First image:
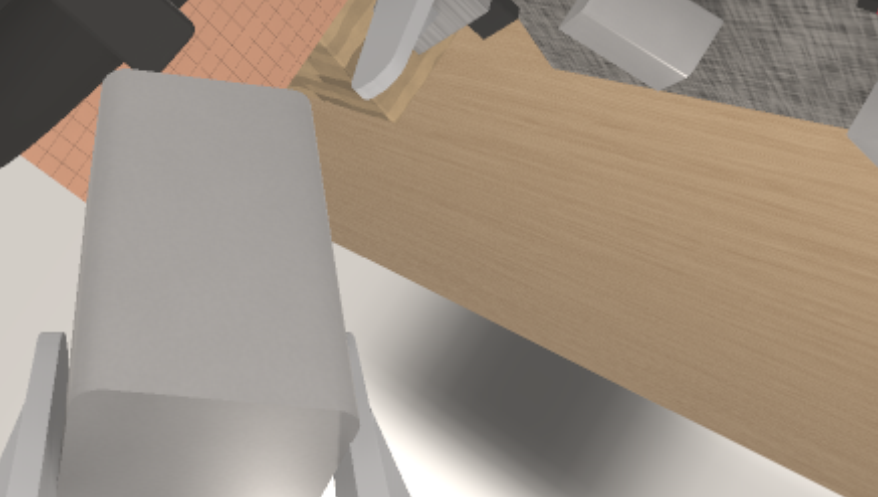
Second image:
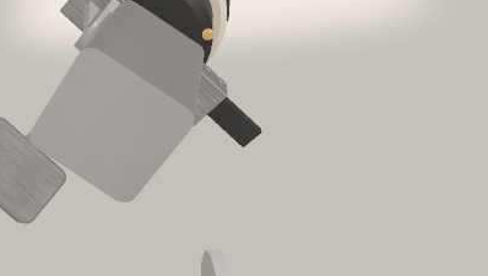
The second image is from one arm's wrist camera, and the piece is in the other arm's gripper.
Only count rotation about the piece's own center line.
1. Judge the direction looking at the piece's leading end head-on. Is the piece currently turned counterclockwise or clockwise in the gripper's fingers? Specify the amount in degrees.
counterclockwise, 9.4 degrees
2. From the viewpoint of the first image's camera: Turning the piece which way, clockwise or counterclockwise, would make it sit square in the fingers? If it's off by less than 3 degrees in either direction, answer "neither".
counterclockwise
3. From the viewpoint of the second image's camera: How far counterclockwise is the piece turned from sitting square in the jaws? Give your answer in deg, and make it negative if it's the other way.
9.4
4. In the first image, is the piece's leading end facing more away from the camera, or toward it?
away
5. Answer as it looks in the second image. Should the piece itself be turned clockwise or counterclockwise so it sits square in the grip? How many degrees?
clockwise, 9.4 degrees
